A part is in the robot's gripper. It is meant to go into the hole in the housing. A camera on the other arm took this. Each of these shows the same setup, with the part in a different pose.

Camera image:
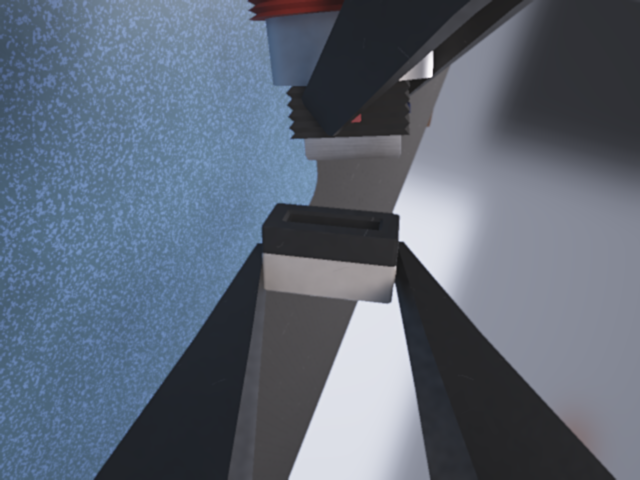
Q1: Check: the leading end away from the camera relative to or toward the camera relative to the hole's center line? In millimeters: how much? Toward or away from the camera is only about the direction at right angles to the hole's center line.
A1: away, 6.1 mm
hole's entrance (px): (333, 219)
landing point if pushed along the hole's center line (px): (350, 213)

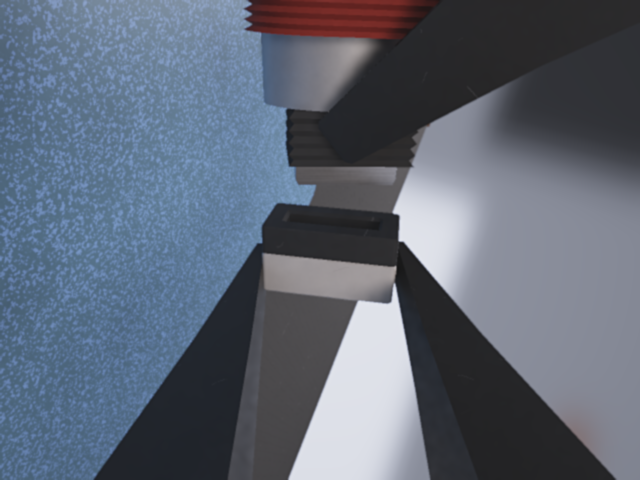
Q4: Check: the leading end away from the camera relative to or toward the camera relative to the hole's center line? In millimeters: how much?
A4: toward, 4.1 mm
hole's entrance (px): (333, 219)
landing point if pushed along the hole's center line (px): (341, 225)

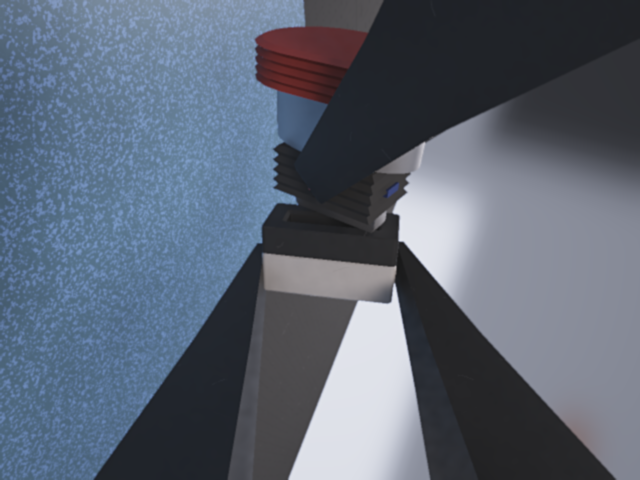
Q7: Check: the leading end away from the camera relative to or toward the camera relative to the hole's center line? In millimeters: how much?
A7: away, 1.2 mm
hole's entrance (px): (333, 219)
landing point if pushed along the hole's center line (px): (338, 218)

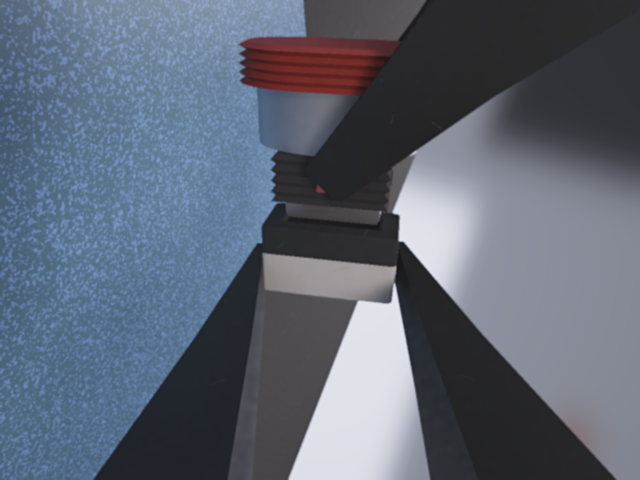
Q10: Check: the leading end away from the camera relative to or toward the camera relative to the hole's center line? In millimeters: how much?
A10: 0.0 mm
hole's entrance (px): (333, 219)
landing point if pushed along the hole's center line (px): (333, 219)
